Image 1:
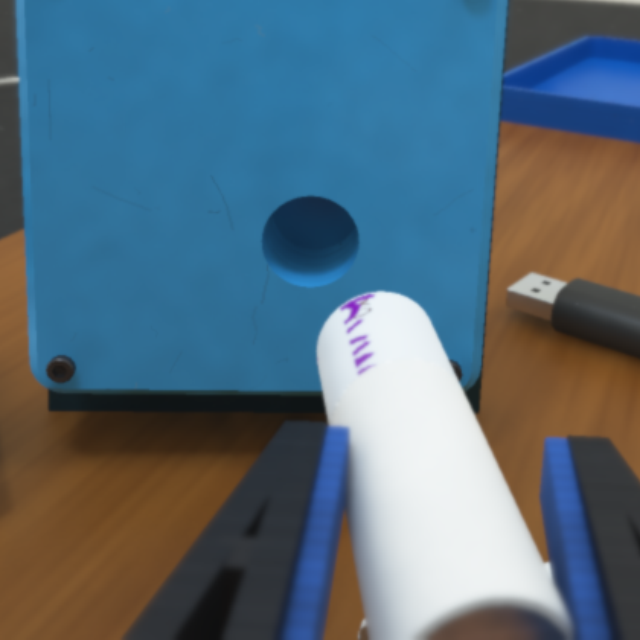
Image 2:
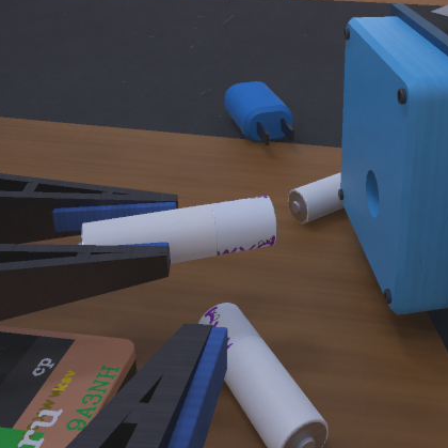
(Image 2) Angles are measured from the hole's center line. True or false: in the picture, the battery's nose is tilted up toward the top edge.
True
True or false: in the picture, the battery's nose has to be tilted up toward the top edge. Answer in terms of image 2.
False
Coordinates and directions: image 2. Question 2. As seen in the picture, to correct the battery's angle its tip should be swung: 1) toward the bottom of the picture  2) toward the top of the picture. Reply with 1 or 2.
1
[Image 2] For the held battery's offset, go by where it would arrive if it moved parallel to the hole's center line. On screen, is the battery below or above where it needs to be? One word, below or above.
below
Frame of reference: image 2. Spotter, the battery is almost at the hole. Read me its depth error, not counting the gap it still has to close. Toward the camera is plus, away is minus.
+8 mm
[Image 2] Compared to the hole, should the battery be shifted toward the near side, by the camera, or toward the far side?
Toward the far side, 8 mm.
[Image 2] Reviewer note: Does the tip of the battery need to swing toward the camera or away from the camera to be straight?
The tip needs to swing 7° toward the camera.
